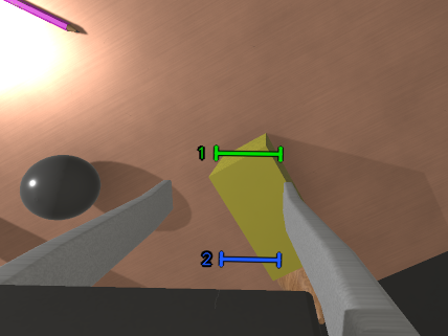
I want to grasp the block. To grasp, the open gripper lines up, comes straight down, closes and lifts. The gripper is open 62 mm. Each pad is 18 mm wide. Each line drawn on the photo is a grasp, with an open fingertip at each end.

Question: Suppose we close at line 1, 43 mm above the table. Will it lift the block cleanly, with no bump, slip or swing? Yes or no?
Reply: No
